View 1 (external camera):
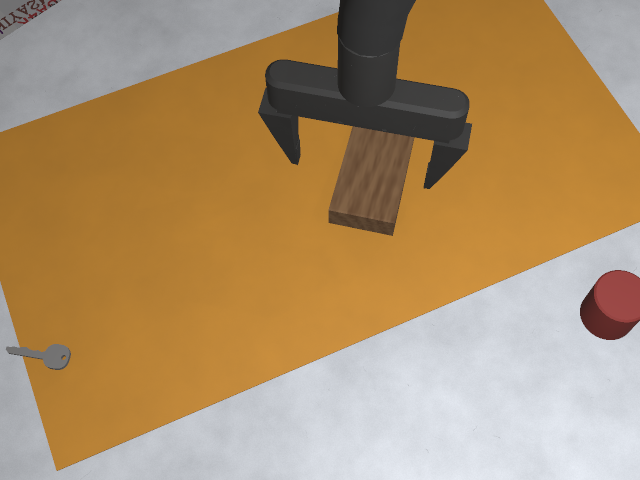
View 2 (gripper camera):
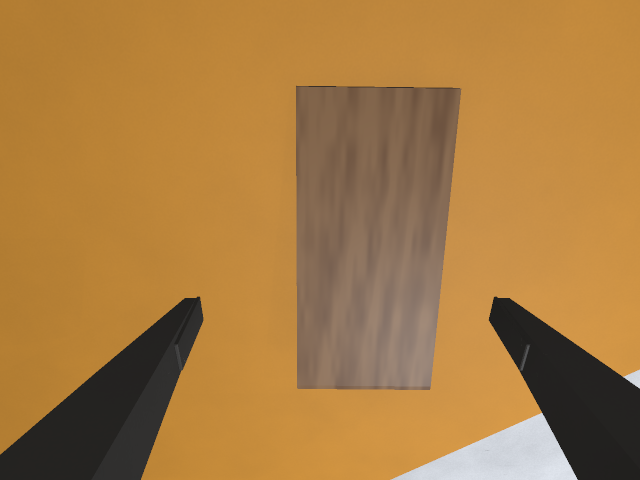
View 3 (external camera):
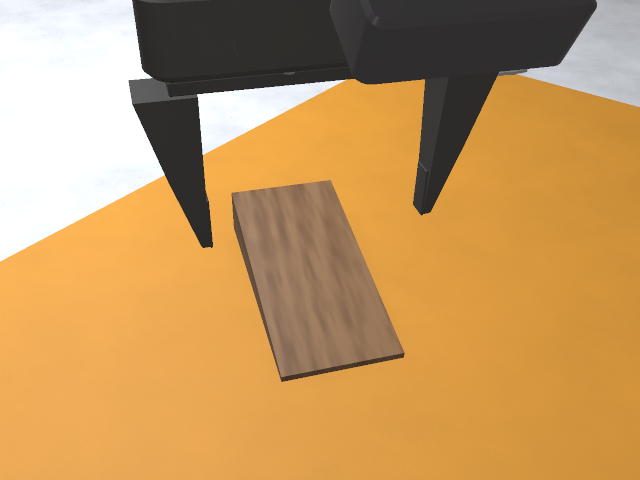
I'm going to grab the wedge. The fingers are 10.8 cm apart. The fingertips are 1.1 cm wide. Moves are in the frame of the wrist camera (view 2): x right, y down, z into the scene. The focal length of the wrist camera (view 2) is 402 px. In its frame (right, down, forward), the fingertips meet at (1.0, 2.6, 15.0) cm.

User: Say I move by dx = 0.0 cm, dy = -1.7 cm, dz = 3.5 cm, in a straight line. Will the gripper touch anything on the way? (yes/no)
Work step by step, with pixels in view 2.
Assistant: Path of the gripper's tip: (346, 308) to (341, 257)
Height above the table: 2.4 cm to -1.5 cm
After 2.5 cm, a finger hits the table at (471, 264).
Answer: yes
